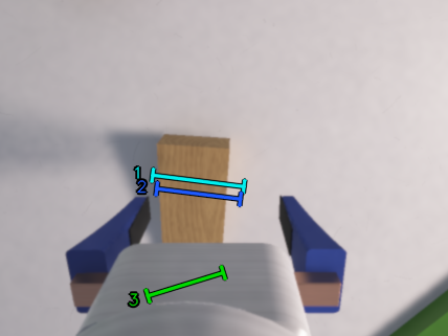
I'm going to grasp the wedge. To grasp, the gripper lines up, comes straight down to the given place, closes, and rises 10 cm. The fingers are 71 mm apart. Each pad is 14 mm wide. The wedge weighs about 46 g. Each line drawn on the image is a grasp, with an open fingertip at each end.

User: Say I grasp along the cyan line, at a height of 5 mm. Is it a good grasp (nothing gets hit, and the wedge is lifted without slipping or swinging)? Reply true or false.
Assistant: true
